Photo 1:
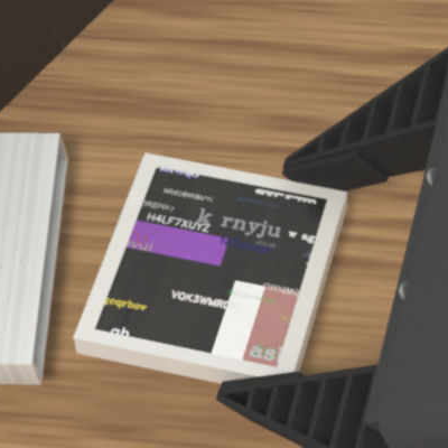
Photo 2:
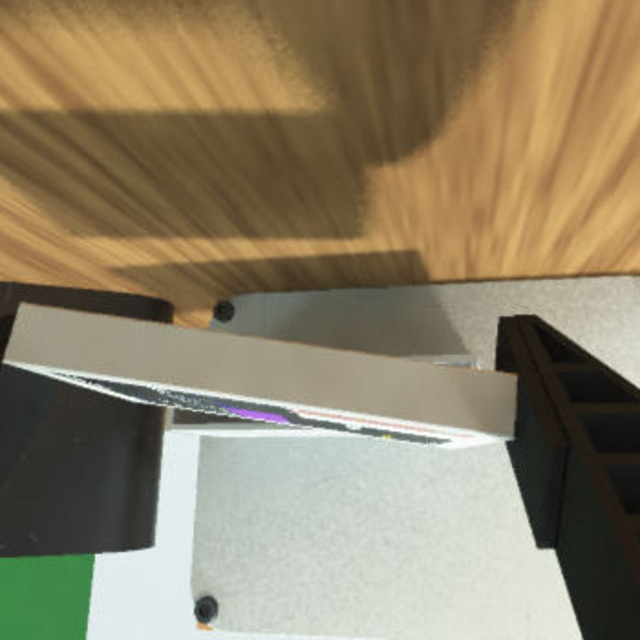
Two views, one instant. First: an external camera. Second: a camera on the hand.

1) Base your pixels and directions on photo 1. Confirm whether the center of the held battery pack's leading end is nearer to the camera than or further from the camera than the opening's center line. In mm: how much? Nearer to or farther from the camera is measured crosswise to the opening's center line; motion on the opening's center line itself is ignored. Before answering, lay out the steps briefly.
Photo 1: leading end at [111, 249], opening at [50, 256]
Photo 2: leading end at [294, 405], opening at [317, 393]
Let g be the gap along the axis, d the offset away from photo 1's camera, and s the offset downward in photo 1
s ≈ -2.1 mm
In photo 1 it looks 17.3 mm out along the axis: 0.98 g + 0.2 d = 17.3
In photo 2 it looks 3.9 mm across the axis (down is positive): -0.67 d - 0.74 s = 3.9
Solving: g = 18.4 mm, d = -3.5 mm
=> 3.5 mm nearer

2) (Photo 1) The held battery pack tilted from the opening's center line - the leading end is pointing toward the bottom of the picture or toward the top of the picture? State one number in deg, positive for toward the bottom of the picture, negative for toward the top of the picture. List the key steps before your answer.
Leading end at [111, 249]
50 mm back along its center line: [278, 283]
If it were straight, that would be at [283, 252]
The difference has a component of 31.1 px toward the bottom of the picture
At about 3.49 px/mm, that's 31.1 / 3.49 = 8.9 mm
Its rear end leans asin(8.9 / 50) = 10° that way, so its leading end points toward the top of the picture
=> -10

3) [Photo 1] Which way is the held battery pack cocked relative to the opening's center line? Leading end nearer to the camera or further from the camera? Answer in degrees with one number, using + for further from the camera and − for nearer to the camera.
6

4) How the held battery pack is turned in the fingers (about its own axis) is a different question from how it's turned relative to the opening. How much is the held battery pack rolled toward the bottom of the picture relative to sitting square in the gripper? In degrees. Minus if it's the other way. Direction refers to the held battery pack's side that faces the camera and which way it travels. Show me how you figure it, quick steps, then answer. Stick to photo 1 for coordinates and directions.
Across its leading end, its midline runs from [74, 345] to [145, 160]
Square in the fingers, that would run from [76, 353] to [143, 152]
So it's rolled about 8° toward the top of the picture
=> -8

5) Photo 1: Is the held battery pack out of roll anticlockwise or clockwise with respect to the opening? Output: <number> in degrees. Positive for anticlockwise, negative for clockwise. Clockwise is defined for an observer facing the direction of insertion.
-8
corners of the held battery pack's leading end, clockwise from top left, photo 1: [144, 152], [146, 169], [76, 353], [72, 337]
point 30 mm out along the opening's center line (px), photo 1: [152, 257]
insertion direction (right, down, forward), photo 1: [-1.00, -0.01, 0.05]
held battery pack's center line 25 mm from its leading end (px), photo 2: [284, 394]
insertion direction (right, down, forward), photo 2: [0.20, 0.33, 0.92]
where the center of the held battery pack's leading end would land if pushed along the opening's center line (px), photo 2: [316, 411]
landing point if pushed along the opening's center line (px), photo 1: [48, 248]
